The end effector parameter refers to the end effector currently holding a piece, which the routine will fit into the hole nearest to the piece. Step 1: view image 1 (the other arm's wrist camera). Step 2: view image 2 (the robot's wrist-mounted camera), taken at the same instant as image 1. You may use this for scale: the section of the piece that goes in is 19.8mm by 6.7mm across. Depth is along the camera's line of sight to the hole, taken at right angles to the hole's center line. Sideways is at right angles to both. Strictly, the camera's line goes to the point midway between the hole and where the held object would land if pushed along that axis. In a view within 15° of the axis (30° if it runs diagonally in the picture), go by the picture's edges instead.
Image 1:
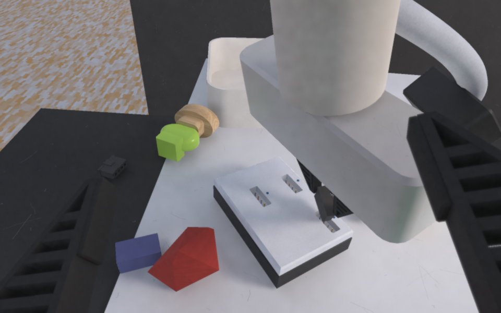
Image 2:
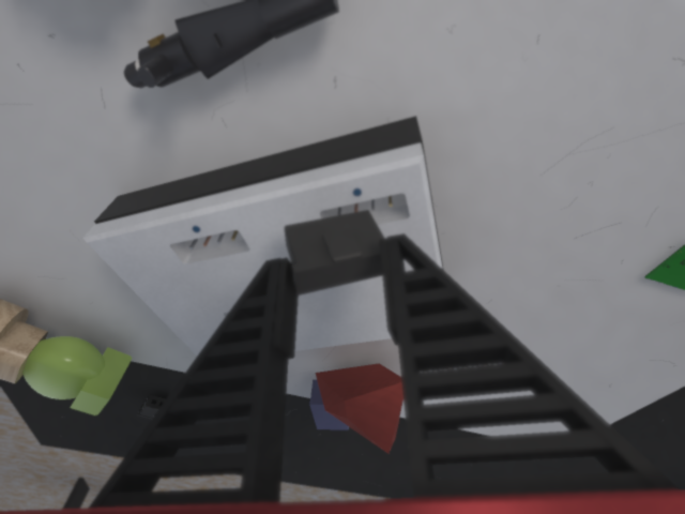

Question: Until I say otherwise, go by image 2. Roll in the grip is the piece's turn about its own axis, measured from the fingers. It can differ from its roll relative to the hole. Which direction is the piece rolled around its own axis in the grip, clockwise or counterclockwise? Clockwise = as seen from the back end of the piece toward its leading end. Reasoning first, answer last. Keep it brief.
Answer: Across its leading end, its midline runs from (284, 236) to (368, 219)
Square in the fingers, that would run from (288, 246) to (366, 209)
So it's rolled about 19° clockwise
Final answer: clockwise
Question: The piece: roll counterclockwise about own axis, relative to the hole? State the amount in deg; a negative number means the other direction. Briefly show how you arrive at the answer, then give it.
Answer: Across its leading end, its midline runs from (284, 236) to (368, 219)
Matched to the hole, that would run from (287, 245) to (367, 210)
So it's rolled about 18° clockwise
Final answer: -18
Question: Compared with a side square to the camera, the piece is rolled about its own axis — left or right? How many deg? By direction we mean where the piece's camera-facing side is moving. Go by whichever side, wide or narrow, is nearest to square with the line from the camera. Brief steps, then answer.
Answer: Across its leading end, its midline runs from (284, 236) to (368, 219)
Square to the camera, that would run from (287, 244) to (367, 210)
So it's rolled about 17° right
Final answer: right, 17°
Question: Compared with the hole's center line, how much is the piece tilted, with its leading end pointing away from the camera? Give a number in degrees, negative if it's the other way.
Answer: -4
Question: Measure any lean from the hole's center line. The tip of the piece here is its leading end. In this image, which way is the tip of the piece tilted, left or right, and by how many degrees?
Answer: Left, 21 degrees
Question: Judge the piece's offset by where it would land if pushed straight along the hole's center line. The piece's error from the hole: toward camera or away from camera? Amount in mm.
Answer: Away from camera, 1.2 mm.
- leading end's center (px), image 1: (322, 207)
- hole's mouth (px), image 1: (326, 220)
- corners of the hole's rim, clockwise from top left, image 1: (313, 212), (321, 209), (340, 229), (332, 233)
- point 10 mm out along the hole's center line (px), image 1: (329, 211)
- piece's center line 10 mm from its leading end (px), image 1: (325, 202)
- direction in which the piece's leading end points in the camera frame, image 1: [-0.05, 0.47, 0.88]
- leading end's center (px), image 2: (327, 227)
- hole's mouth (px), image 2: (364, 214)
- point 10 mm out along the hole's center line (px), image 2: (364, 241)
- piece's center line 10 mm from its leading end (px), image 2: (340, 258)
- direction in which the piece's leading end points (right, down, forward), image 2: [-0.31, -0.70, 0.65]
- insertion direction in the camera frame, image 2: [0.05, -0.67, 0.74]
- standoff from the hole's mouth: 4.5 mm
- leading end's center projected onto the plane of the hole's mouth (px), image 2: (329, 216)
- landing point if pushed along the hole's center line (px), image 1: (321, 211)
